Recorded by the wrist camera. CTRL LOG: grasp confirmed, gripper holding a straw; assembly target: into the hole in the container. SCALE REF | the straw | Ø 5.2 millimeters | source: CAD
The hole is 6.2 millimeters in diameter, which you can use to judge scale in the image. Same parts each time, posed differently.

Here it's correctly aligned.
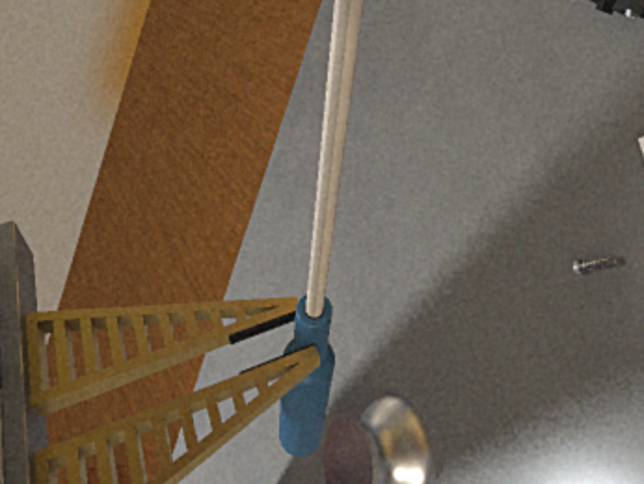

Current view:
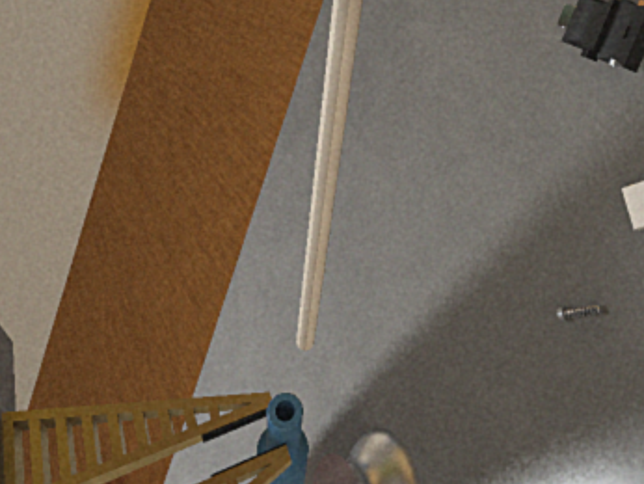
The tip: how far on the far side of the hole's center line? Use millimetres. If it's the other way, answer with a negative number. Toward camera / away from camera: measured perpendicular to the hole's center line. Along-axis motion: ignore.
9

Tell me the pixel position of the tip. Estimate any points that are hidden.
[305, 341]

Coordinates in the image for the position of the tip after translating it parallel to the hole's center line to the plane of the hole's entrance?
[301, 380]

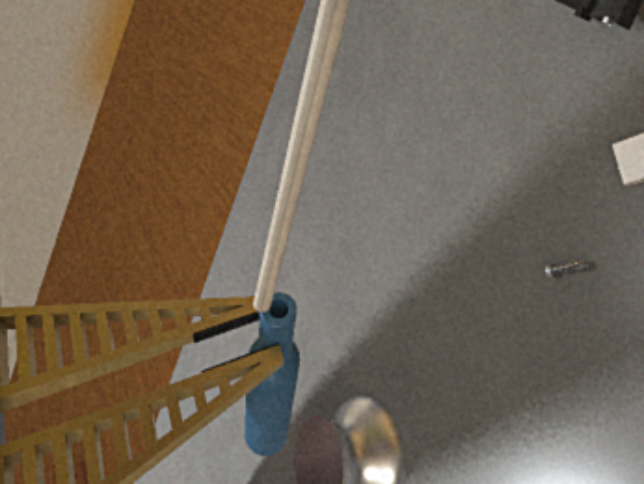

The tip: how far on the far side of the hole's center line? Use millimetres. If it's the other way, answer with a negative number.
0

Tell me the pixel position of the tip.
[262, 303]

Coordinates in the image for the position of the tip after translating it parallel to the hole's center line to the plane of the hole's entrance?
[261, 307]

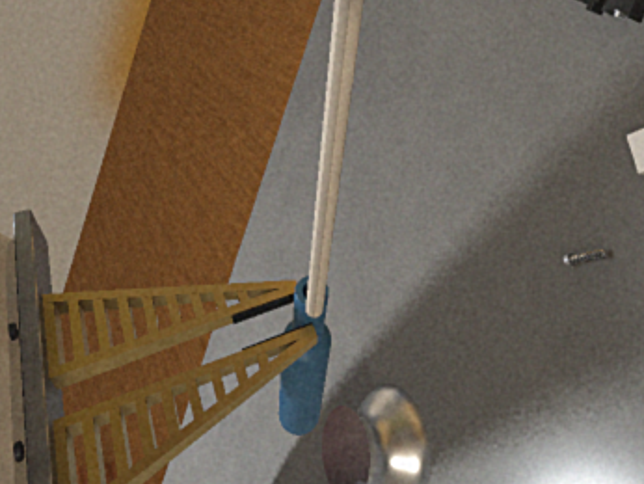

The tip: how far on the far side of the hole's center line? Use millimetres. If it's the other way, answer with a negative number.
-11

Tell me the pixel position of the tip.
[314, 309]

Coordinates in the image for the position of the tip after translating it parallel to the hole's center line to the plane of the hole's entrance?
[312, 323]

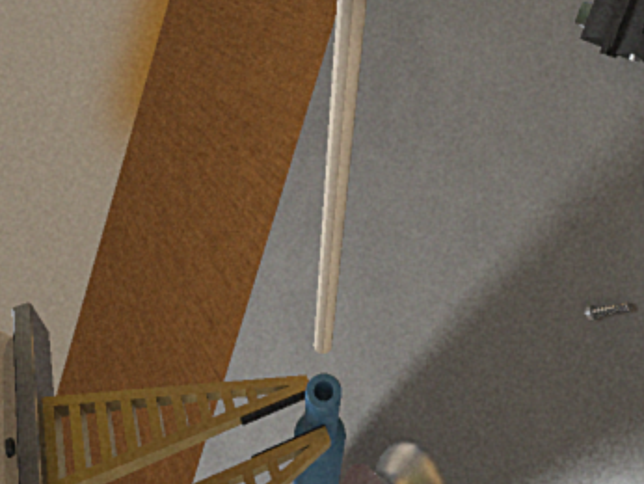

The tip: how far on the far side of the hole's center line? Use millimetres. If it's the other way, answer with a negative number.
3

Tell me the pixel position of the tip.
[323, 345]

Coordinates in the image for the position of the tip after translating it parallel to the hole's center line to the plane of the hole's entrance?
[320, 379]

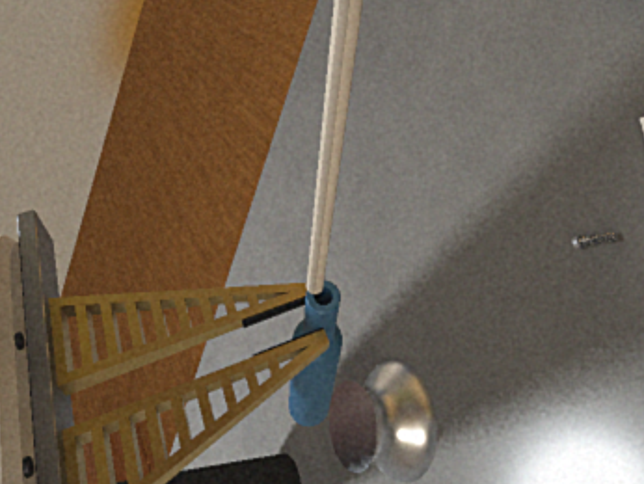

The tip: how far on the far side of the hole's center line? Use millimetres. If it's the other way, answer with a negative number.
0

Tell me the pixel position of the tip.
[314, 286]

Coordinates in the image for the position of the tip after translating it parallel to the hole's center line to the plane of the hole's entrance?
[313, 294]

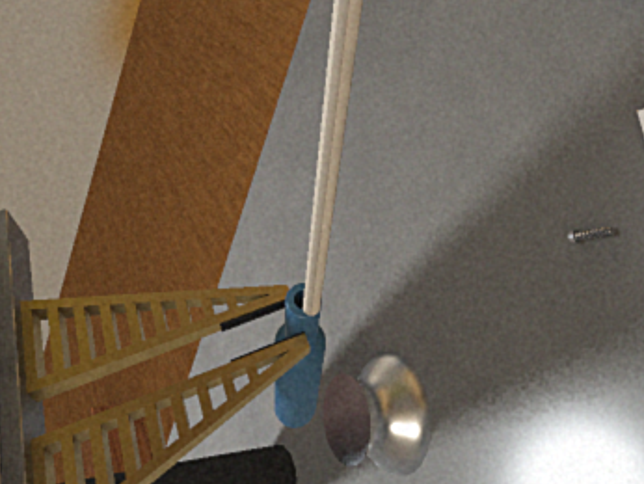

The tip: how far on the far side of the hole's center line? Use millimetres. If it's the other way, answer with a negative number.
-2

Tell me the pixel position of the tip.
[311, 307]

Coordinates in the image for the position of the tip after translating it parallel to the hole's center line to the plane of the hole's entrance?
[311, 308]

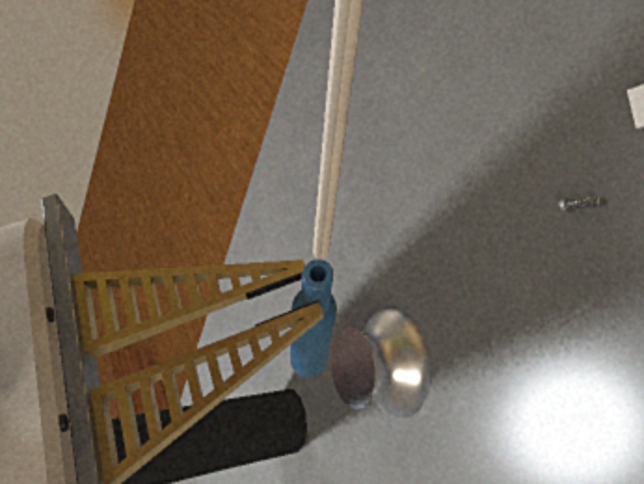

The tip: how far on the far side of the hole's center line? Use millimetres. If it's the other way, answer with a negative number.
-2

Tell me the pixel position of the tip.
[320, 251]

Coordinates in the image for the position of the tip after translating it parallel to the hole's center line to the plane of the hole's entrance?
[317, 279]
